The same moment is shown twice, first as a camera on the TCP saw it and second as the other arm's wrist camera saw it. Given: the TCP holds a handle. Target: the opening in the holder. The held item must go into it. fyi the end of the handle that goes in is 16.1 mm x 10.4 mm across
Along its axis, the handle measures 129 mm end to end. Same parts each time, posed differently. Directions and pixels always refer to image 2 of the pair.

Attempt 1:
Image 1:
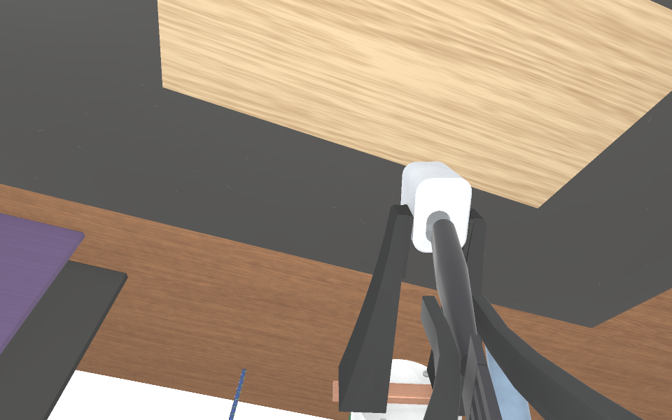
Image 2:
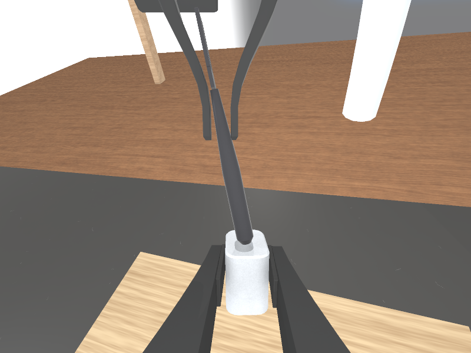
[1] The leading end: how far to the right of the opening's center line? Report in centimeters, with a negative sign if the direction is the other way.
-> 0.14

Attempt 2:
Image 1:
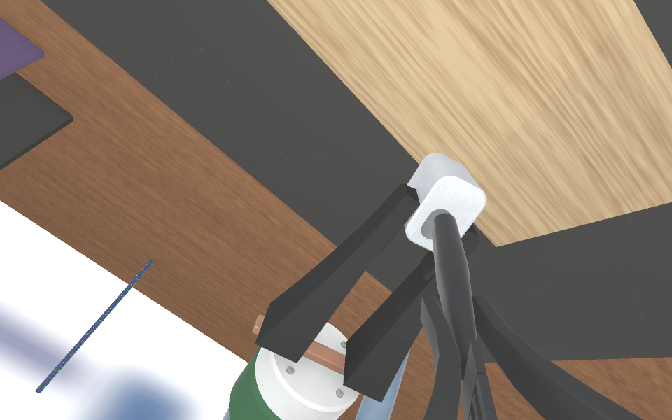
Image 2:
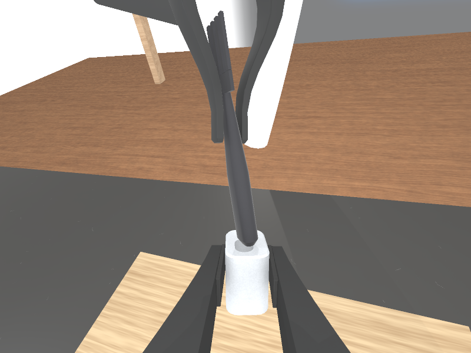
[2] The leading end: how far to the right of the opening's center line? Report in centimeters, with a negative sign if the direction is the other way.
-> 0.28

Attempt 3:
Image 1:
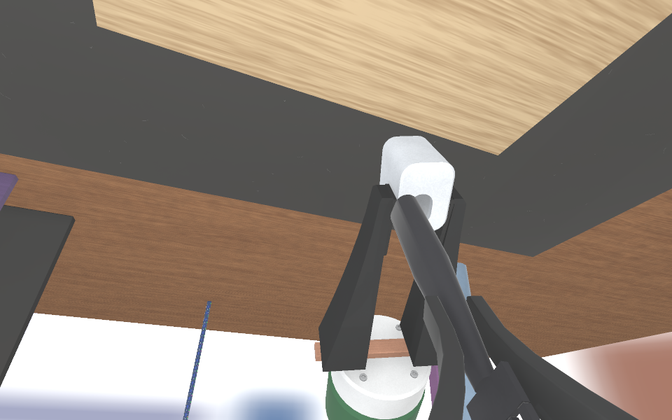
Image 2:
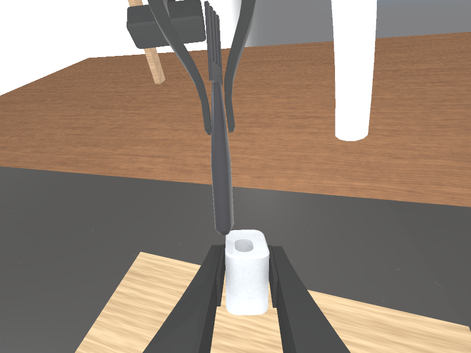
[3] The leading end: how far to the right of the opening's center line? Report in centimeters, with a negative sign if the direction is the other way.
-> -1.19
